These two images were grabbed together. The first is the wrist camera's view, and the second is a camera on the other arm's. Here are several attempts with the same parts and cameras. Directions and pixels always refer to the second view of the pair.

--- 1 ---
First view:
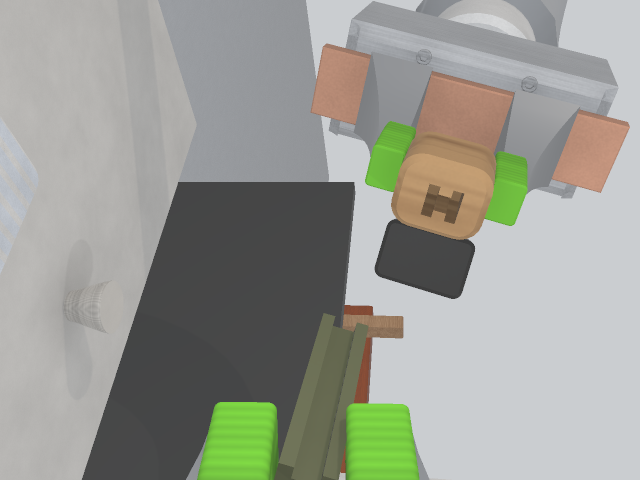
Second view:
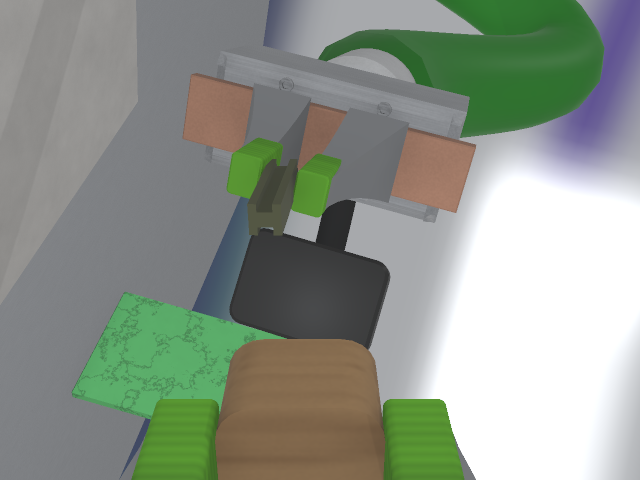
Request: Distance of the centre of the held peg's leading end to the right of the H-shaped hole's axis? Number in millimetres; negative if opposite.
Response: -11.0

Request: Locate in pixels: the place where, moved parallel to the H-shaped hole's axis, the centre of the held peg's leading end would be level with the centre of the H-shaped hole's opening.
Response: (238, 370)

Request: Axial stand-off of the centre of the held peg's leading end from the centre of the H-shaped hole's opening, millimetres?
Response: 57.7 mm

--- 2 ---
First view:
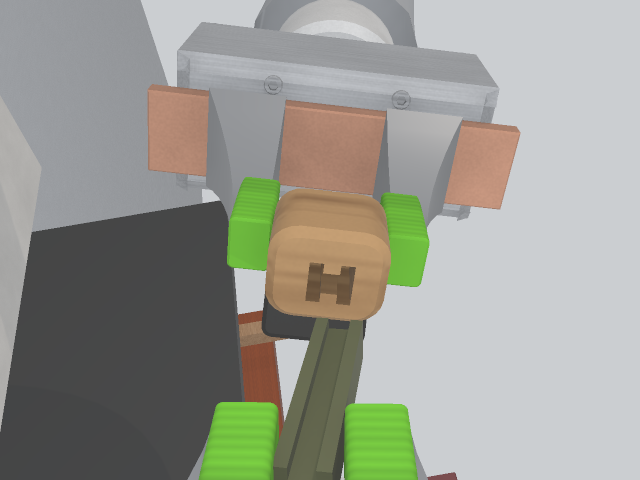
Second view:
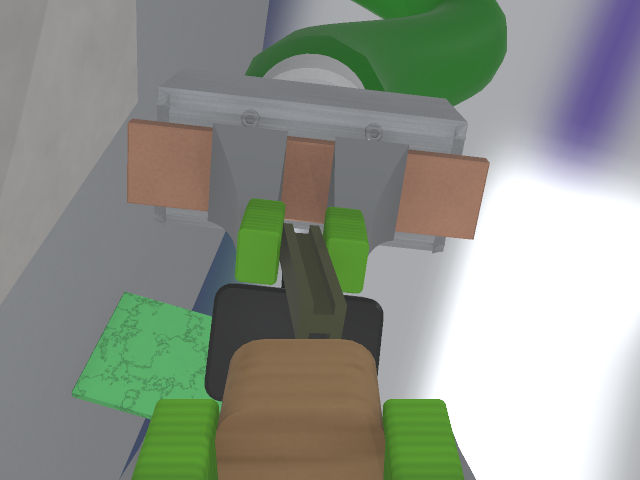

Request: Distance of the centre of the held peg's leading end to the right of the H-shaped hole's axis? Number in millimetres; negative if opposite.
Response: 2.1

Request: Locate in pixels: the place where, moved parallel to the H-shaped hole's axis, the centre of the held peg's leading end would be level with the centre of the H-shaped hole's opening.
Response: (321, 366)

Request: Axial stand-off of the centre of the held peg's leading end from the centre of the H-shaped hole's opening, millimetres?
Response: 12.3 mm
